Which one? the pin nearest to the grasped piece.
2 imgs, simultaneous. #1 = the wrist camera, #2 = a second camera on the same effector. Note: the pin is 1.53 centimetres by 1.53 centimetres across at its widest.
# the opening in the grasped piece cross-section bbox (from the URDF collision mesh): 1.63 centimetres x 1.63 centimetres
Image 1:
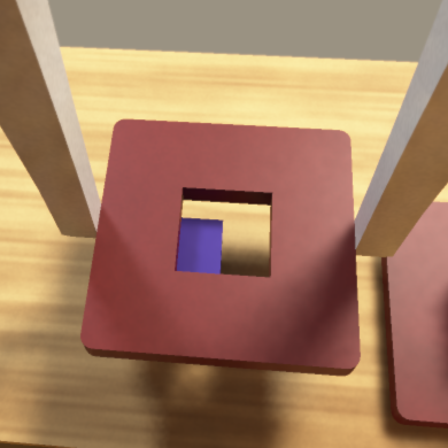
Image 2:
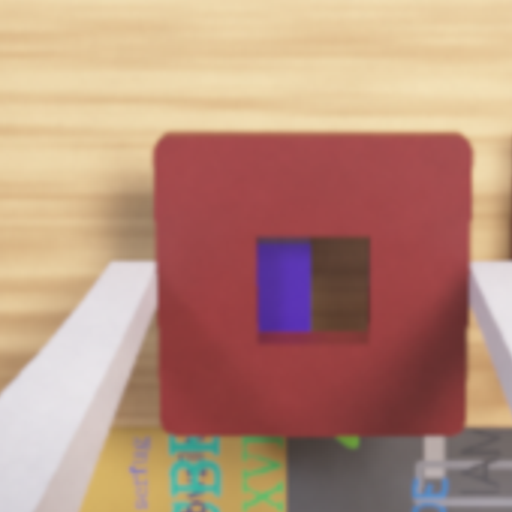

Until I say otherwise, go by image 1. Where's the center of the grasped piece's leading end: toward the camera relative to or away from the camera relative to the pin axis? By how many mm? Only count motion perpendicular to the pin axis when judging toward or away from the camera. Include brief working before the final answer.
Image 1: leading end at (224, 242), pin at (178, 255)
Image 2: leading end at (313, 279), pin at (259, 292)
Let g be the gap along the axis, d the offset away from image 1's camera, and s the offset to the right in image 1
s ≈ 8.3 mm
In image 1 it looks 1.6 mm out along the axis: 0.4 g + 0.92 d - 0.08 s = 1.6
In image 2 it looks -3.0 mm out along the axis: 0.34 g - 0.92 d - 0.21 s = -3.0
Solving: g = 1.4 mm, d = 1.9 mm
Final answer: away, 1.9 mm

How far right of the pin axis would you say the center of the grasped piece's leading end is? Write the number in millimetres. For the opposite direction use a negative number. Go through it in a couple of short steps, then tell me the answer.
Leading end at (224, 242), pin at (178, 255)
Gap along the axis ≈ 1.2 mm
Pushed straight on, it lands at (224, 245)
Its miss has a component of 45.3 px right
Scale that way ≈ 5.47 px/mm
Offset = 45.3 / 5.47 = 8.3 mm
Final answer: 8.3

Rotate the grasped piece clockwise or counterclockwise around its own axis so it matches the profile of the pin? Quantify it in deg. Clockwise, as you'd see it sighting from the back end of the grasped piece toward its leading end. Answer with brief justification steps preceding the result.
Across its leading end, its midline runs from (101, 234) to (350, 250)
Matched to the pin, that would run from (101, 234) to (350, 250)
So it's rolled about 0°
Final answer: 0°

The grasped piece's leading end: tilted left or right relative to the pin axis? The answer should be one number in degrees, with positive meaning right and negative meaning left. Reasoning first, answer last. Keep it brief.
Leading end at (224, 242)
10 mm back along its center line: (225, 218)
If it were straight, that would be at (225, 218)
The difference has a component of 0.0 px left
At about 5.92 px/mm, that's 0.0 / 5.92 = 0.0 mm
Its back end leans asin(0.0 / 10) = 0° that way
Final answer: 0
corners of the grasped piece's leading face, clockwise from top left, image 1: (117, 132), (345, 144), (355, 377), (83, 356)
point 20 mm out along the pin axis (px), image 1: (174, 204)
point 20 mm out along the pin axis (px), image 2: (251, 344)
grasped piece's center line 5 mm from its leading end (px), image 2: (313, 290)
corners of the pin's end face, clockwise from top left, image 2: (206, 243), (310, 243), (310, 340), (208, 340)
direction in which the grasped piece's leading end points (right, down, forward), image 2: [0.00, -0.19, 0.98]
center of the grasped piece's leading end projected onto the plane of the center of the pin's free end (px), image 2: (313, 276)

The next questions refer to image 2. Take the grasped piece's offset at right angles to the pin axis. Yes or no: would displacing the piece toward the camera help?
No

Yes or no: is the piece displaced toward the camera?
Yes
